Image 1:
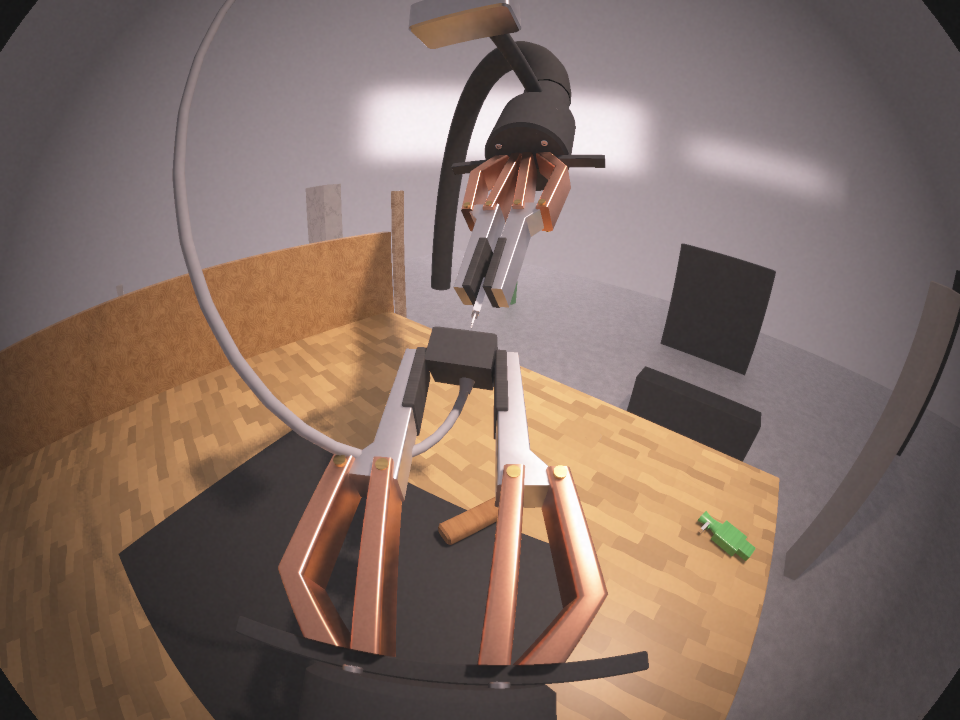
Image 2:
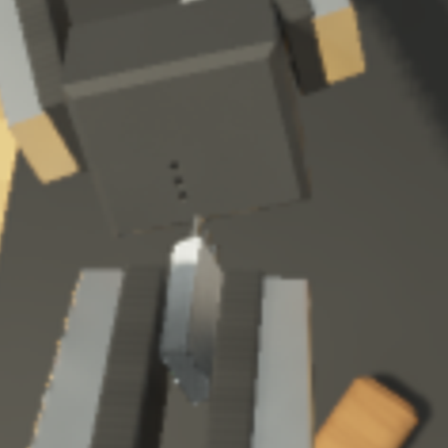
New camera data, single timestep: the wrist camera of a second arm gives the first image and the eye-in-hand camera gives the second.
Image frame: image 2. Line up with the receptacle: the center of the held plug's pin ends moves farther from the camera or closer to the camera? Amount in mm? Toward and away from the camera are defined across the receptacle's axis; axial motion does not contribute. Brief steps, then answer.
Image 2: leading end at (206, 232), receptacle at (178, 181)
Image 1: leading end at (471, 325), receptacle at (474, 347)
Let g be the gap along the axis, d the offset away from image 2's camera, and s the offset to the right in image 2
s ≈ 3.8 mm
In image 2 it looks 6.6 mm out along the axis: 0.58 g + 0.81 d - 0.01 s = 6.6
In image 1 it looks 10.4 mm out along the axis: 0.9 g - 0.4 d - 0.17 s = 10.4
Solving: g = 12.1 mm, d = -0.5 mm
Answer: 0.5 mm farther

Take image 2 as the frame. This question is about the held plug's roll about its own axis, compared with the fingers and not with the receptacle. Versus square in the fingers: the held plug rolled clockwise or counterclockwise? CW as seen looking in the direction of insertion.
counterclockwise

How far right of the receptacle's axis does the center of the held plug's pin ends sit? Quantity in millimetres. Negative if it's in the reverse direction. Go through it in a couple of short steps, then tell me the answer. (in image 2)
Leading end at (206, 232), receptacle at (178, 181)
Gap along the axis ≈ 12.1 mm
Pushed straight in, it lands at (206, 179)
Its miss has a component of 27.2 px right
Scale that way ≈ 7.21 px/mm
Offset = 27.2 / 7.21 = 3.8 mm
Answer: 3.8

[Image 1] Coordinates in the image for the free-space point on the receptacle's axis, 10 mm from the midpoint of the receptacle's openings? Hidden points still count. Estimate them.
(478, 329)

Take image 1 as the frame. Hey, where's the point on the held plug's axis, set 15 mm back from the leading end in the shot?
(479, 301)

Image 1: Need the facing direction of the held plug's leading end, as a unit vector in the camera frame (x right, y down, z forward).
[-0.26, 0.89, -0.37]

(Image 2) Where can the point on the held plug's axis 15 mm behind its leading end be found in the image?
(197, 306)

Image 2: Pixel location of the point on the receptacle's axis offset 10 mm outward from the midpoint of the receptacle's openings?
(178, 225)

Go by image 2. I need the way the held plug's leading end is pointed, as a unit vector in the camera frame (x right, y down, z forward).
[0.05, -0.64, 0.77]

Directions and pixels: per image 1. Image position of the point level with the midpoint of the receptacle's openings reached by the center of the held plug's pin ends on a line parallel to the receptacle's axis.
(466, 346)

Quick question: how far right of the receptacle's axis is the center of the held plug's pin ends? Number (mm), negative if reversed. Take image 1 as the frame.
-3.6

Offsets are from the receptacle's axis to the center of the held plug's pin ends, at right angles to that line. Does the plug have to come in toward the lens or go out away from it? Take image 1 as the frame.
in

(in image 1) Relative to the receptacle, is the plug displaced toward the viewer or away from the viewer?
Away from the viewer
